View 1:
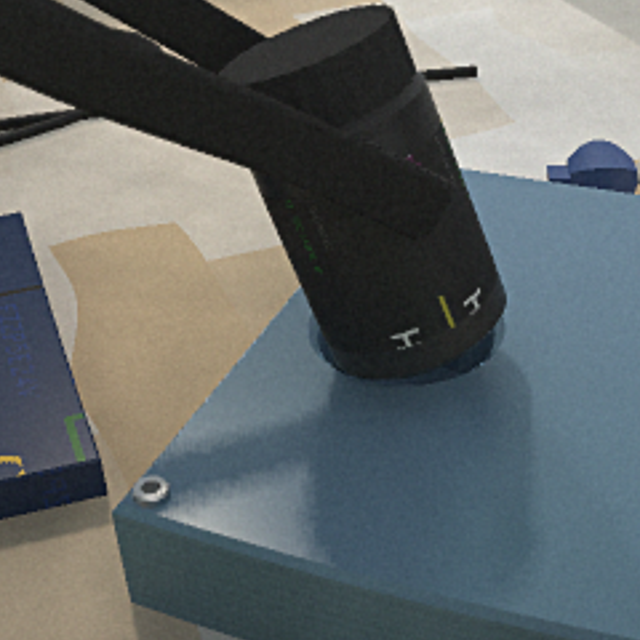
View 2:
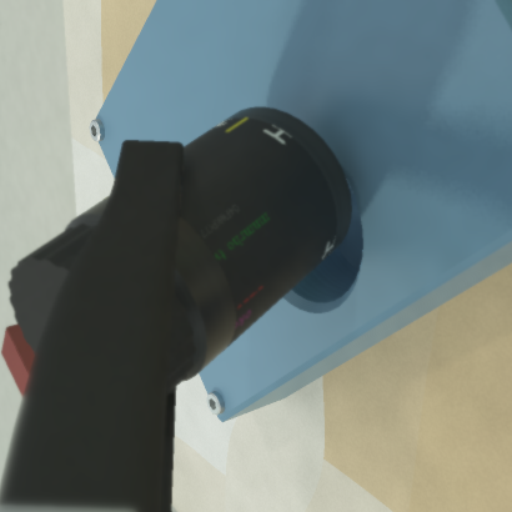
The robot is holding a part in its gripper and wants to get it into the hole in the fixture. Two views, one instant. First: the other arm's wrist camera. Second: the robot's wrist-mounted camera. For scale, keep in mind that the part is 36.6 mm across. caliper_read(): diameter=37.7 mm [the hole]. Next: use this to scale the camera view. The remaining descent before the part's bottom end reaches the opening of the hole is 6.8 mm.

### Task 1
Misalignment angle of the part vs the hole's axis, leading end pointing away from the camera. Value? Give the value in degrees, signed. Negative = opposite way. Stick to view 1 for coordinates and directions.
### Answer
-6

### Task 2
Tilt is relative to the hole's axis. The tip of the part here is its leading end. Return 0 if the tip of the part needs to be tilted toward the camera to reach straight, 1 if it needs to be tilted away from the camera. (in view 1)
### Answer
1

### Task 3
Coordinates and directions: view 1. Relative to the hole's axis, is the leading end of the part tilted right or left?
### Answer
right

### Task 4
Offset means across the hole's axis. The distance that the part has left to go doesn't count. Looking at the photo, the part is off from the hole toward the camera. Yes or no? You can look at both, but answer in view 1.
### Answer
Yes

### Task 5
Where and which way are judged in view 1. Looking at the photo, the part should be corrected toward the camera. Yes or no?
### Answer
No

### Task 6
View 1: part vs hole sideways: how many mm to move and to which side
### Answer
3.3 mm, left

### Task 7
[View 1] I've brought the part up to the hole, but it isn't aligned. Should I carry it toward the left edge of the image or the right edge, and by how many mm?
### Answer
The left edge, 3.3 mm
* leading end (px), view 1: (422, 332)
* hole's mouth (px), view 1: (406, 325)
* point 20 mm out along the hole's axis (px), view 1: (405, 244)
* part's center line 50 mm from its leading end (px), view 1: (331, 108)
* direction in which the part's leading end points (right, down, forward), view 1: [0.36, 0.89, 0.27]
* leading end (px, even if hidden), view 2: (284, 182)
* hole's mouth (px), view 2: (299, 226)
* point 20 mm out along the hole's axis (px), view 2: (229, 244)
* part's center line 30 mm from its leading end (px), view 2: (197, 249)
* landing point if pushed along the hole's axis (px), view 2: (308, 177)
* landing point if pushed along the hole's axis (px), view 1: (422, 359)

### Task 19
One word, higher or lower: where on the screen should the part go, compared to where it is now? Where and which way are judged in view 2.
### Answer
lower

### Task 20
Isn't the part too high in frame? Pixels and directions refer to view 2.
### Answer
Yes
